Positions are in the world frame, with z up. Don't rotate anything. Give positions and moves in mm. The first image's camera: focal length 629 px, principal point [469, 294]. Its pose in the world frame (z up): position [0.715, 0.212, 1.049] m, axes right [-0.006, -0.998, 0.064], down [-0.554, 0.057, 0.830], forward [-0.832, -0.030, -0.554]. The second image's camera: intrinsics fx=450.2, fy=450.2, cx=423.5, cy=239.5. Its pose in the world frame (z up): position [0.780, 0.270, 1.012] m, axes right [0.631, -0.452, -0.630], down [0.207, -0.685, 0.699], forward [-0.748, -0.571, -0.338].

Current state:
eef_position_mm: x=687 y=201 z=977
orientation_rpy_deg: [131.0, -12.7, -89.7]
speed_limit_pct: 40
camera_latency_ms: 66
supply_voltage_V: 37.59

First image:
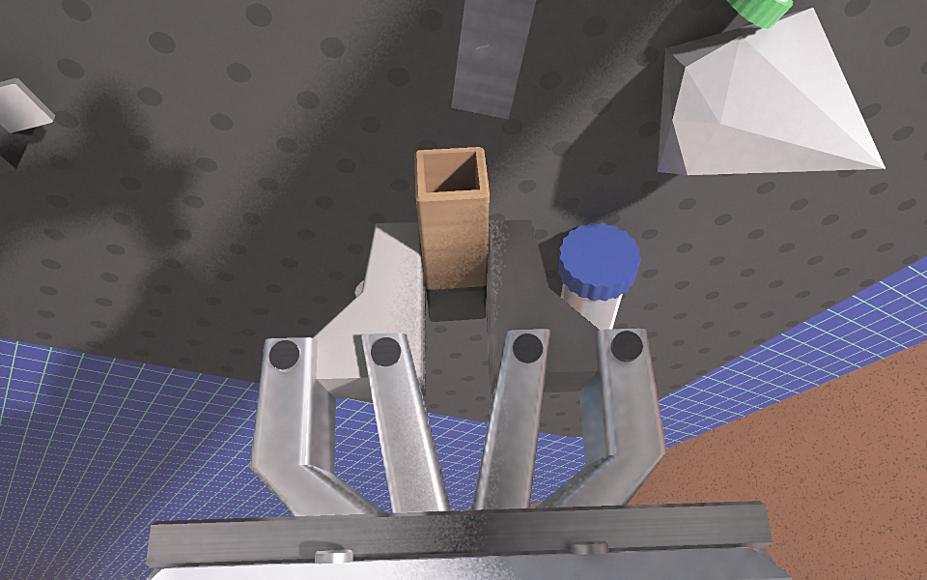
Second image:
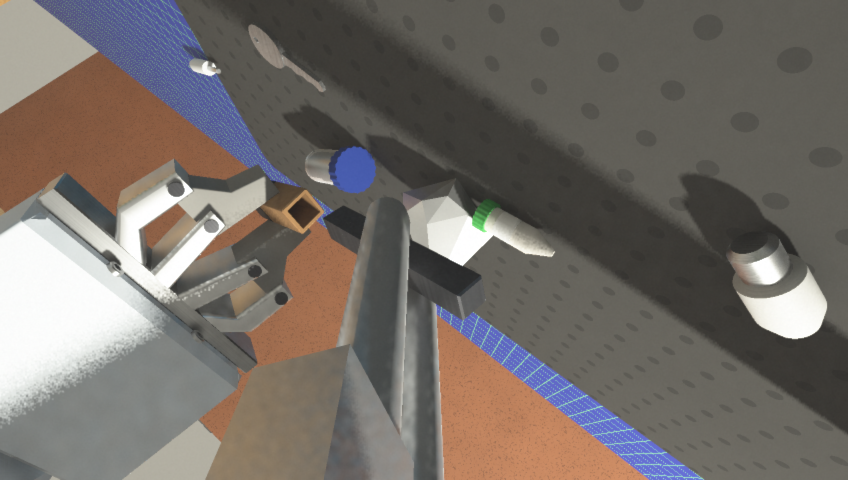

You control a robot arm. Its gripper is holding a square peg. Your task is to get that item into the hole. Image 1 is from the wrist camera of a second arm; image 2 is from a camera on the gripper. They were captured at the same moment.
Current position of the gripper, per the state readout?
x=687 y=201 z=977

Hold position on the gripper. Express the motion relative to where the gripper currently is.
x=0 y=0 z=0
